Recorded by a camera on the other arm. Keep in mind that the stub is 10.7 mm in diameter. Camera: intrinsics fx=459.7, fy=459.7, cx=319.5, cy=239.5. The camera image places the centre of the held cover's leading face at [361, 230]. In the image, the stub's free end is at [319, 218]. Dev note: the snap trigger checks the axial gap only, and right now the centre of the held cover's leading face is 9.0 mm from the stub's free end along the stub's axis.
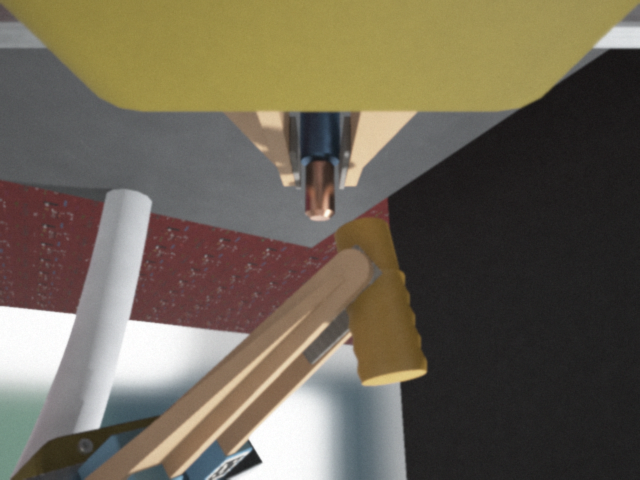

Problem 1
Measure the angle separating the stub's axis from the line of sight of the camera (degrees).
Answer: 75.5

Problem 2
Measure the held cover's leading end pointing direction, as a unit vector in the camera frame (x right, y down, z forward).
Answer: [-0.16, -0.88, 0.44]

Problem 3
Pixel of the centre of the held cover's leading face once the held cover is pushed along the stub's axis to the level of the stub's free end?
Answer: [360, 202]

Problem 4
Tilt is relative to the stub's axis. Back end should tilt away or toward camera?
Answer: away

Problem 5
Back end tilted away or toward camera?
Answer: toward

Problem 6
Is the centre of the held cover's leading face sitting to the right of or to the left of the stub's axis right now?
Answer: Right

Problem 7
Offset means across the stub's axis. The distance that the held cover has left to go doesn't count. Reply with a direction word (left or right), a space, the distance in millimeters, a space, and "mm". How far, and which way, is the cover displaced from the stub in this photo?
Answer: right 14 mm

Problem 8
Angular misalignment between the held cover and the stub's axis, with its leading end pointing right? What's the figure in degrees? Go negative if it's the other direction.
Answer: -9.6

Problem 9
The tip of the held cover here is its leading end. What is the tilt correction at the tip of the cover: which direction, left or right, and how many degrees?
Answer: Right, 9.6°

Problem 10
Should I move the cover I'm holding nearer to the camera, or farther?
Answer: I should move it farther.

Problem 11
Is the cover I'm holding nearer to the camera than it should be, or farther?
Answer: It's nearer than it should be.

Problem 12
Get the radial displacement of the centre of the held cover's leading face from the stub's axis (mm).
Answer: 23
